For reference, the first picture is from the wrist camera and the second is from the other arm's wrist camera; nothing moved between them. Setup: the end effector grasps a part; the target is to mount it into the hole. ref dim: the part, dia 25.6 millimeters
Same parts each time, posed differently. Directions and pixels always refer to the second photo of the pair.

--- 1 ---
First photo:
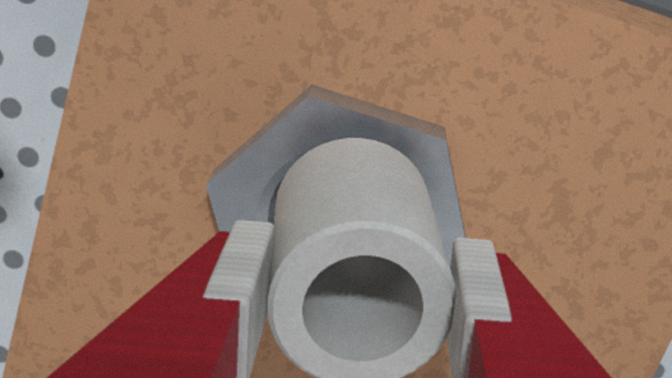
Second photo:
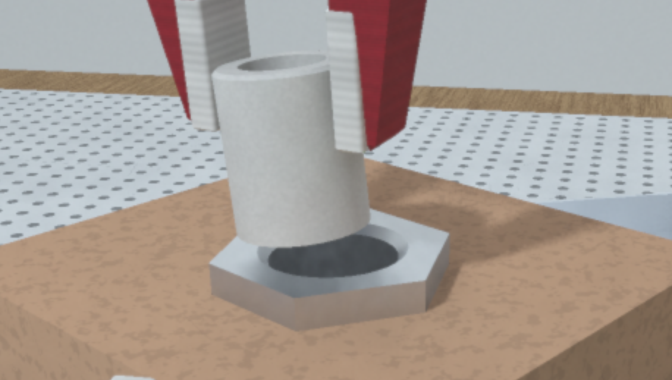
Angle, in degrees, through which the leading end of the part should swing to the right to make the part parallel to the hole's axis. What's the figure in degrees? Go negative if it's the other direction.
-5
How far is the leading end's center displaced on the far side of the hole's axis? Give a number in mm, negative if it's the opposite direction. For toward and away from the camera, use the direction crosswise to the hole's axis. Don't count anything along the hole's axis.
-4
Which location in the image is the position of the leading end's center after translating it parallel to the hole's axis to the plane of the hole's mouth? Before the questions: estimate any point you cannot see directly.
(305, 256)
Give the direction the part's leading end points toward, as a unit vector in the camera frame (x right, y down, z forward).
[0.09, 0.94, 0.34]

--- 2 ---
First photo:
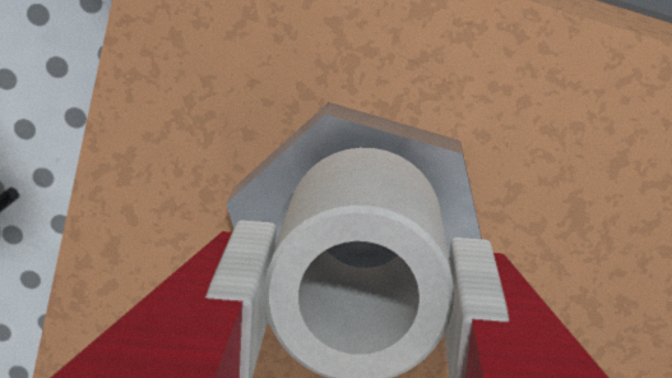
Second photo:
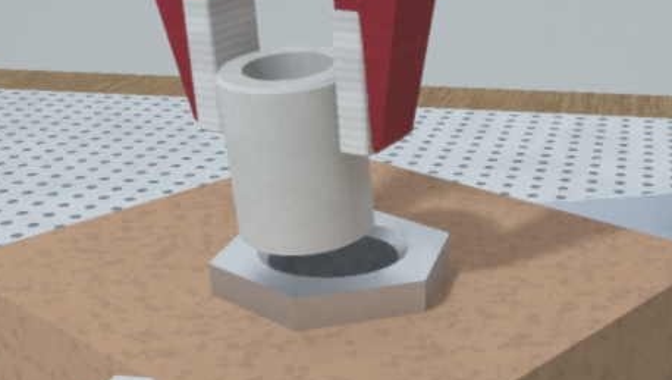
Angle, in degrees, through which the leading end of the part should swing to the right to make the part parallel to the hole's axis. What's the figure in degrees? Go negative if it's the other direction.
-4
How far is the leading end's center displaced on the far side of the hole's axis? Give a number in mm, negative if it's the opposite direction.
-6
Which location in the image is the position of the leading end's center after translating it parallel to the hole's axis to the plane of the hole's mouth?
(309, 259)
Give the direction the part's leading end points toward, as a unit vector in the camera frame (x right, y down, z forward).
[0.06, 0.88, 0.47]
